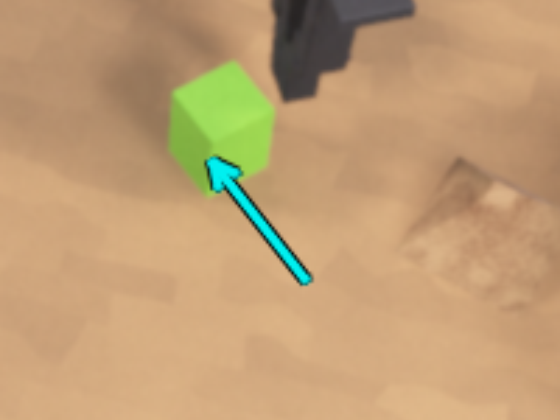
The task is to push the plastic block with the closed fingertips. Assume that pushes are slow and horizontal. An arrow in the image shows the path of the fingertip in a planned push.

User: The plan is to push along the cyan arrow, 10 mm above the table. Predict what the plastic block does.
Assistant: It slides, and turns clockwise by about 25° (seen from above).
